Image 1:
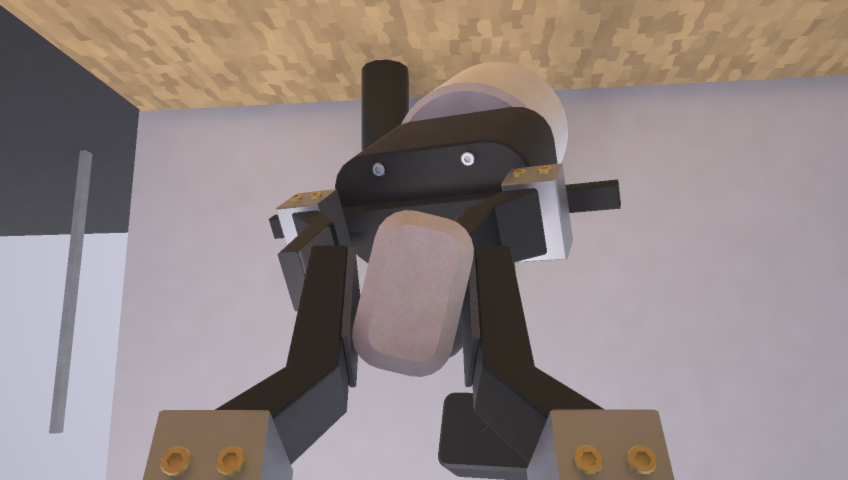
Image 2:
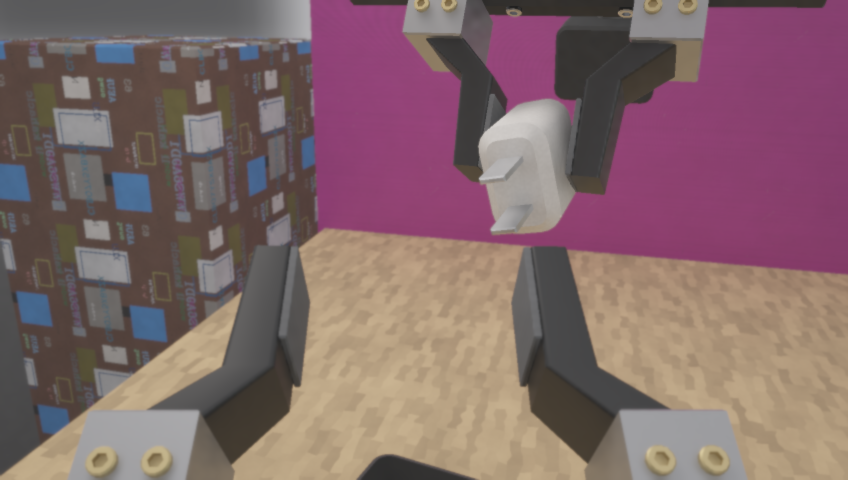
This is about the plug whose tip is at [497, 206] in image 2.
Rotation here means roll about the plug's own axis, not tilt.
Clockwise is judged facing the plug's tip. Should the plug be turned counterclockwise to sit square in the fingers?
no

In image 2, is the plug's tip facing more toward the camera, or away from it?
toward

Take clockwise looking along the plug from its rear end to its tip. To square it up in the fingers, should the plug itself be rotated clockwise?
no

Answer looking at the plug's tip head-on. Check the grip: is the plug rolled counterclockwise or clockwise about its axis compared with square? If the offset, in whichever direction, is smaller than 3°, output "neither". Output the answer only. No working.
counterclockwise
